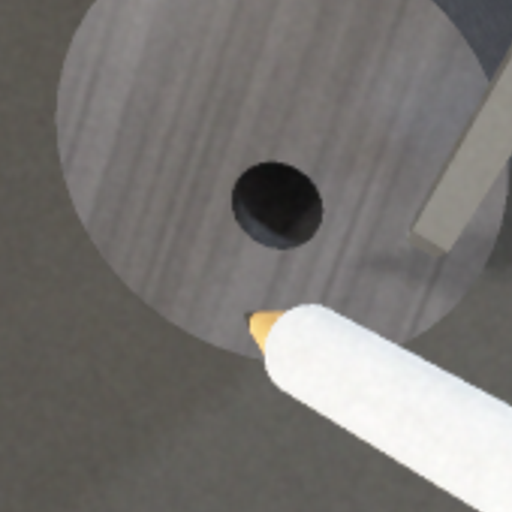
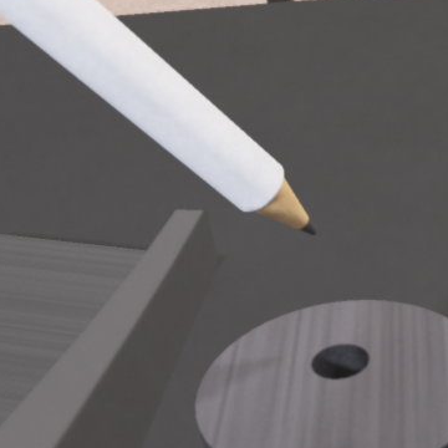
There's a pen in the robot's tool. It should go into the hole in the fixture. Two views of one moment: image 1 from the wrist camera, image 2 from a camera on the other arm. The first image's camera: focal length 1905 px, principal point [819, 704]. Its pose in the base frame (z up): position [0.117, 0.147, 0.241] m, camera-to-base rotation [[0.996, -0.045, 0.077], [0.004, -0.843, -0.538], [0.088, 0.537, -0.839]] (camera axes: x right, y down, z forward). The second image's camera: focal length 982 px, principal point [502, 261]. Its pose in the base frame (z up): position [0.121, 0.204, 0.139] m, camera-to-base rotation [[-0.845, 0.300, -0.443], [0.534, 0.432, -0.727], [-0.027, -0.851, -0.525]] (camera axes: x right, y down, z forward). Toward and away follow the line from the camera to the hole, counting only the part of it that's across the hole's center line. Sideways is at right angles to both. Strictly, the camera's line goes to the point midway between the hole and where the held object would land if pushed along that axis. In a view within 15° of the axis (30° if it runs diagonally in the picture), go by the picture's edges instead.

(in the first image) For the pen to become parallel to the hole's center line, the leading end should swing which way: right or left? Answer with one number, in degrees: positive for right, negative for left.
29

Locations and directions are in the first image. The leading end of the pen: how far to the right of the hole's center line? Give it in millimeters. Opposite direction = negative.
1.7

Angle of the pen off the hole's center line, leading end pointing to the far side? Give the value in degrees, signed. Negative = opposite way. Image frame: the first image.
21

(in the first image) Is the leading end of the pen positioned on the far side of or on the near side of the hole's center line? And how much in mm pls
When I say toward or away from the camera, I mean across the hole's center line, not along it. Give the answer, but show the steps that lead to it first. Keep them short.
The first image: leading end at [247, 315], hole at [277, 206]
The second image: leading end at [314, 233], hole at [340, 361]
Let g be the gap along the axis, d the offset away from the first image's camera, and s the offset to the right in the first image
s ≈ 1.7 mm
In the first image it looks 10.4 mm out along the axis: 0.35 g + 0.94 d - 0.01 s = 10.4
In the second image it looks 19.4 mm out along the axis: 0.8 g + 0.58 d + 0.12 s = 19.4
Solving: g = 21.9 mm, d = 2.9 mm
Answer: 2.9 mm to the far side

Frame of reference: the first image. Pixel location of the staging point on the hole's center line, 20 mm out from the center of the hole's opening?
[245, 274]

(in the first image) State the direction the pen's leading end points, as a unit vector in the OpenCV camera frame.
[-0.64, -0.39, 0.66]

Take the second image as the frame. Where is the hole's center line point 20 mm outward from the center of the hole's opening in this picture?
[324, 252]

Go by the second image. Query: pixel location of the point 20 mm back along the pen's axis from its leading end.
[221, 153]

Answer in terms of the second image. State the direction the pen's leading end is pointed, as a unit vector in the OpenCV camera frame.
[0.49, 0.51, 0.70]

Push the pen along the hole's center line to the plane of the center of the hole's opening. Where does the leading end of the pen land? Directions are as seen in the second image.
[331, 350]

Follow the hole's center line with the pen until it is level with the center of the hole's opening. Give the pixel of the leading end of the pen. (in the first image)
[281, 239]

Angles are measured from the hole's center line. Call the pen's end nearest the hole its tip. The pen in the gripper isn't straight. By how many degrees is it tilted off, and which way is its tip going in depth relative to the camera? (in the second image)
15°, tip away from the camera

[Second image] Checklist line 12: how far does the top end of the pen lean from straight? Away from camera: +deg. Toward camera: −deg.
-15°

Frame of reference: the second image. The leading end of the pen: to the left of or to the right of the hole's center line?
left

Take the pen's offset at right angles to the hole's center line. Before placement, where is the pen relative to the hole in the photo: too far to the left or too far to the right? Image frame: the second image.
It's too far to the left.
